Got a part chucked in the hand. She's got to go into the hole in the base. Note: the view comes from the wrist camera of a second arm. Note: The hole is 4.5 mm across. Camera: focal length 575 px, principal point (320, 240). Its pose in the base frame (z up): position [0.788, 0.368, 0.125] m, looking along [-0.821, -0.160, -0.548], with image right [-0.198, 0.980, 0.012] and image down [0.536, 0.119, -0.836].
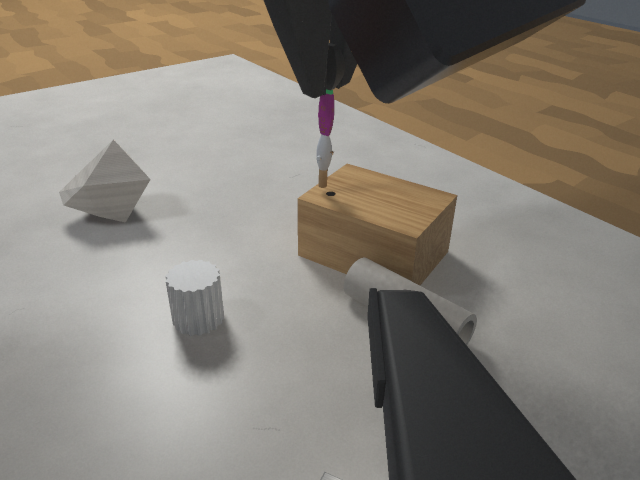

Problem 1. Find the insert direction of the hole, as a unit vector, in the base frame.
[0.00, 0.00, -1.00]
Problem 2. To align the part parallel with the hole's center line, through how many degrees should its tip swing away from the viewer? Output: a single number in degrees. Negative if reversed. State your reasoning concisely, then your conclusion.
If it were straight, the part would be seen about 62° from end-on
It's seen about 61° from end-on
Its tail end leans 62 - 61 = 1° toward the viewer, so its tip points away from the viewer
Answer: -1
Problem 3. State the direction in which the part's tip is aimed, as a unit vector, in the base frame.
[-0.02, -0.04, -1.00]
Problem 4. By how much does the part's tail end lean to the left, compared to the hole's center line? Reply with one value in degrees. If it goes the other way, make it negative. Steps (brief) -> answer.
Tip at (322, 185)
50 mm back along its center line: (328, 79)
If it were straight, that would be at (324, 78)
The difference has a component of 3.7 px to the right
At about 2.43 px/mm, that's 3.7 / 2.43 = 1.5 mm
Its tail end leans asin(1.5 / 50) = 2° that way, so its tip points to the left
Answer: -2
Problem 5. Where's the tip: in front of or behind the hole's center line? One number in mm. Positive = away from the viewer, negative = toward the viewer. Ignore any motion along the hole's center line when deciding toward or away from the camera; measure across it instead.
1.9
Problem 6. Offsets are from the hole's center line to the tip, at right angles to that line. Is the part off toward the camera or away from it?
away
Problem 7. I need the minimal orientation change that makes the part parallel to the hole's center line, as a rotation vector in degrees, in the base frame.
[2, -1, 0]
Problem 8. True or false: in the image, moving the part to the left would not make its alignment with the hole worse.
False
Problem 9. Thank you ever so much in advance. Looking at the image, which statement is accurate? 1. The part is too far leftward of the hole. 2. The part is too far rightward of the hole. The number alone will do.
1
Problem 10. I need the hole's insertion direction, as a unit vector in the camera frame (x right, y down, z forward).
[-0.01, 0.84, 0.55]
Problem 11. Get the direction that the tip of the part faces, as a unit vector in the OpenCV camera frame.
[-0.04, 0.82, 0.57]
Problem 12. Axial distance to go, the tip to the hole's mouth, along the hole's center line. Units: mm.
3.0 mm
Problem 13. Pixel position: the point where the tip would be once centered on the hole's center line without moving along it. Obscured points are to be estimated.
(331, 188)
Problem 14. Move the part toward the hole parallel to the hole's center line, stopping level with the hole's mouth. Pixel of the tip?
(322, 191)
